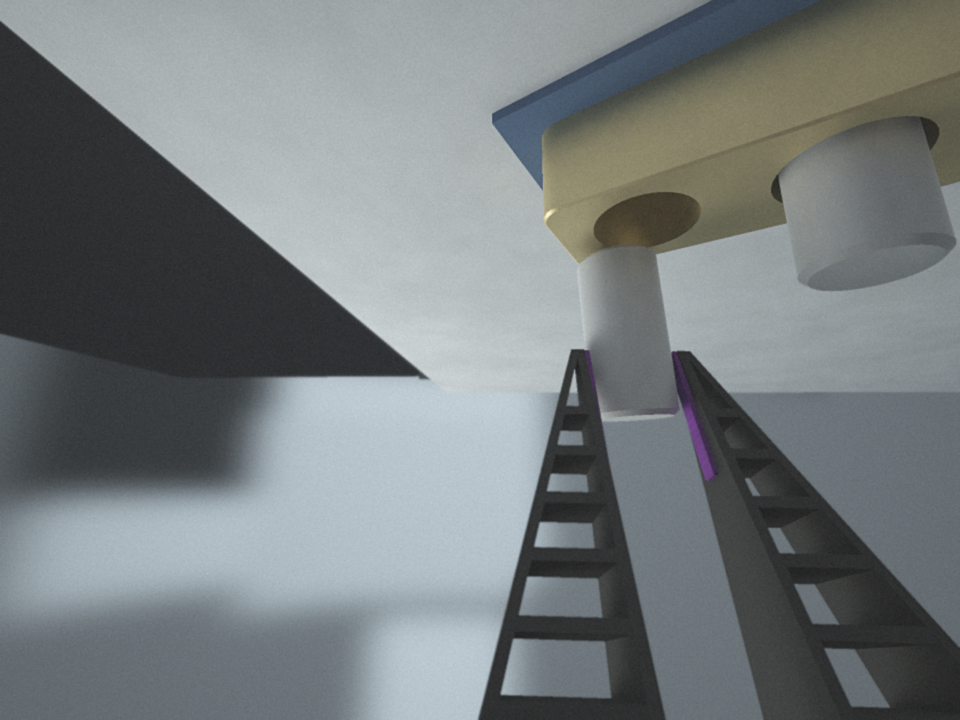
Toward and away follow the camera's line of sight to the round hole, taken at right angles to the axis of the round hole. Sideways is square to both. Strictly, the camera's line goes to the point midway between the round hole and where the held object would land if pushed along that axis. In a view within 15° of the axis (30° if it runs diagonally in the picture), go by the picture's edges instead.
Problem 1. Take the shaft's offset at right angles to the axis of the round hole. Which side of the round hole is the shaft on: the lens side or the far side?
the far side
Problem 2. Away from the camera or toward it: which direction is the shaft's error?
Away from the camera.
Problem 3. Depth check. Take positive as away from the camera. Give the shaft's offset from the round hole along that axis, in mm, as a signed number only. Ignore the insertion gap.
+14.8
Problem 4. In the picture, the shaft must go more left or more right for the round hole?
More right
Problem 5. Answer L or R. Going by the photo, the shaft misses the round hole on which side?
L
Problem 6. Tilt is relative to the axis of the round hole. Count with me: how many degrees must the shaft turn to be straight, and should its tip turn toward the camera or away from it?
2 degrees, away from the camera.
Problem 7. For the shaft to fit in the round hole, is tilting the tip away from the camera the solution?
Yes
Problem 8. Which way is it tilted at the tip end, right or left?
left
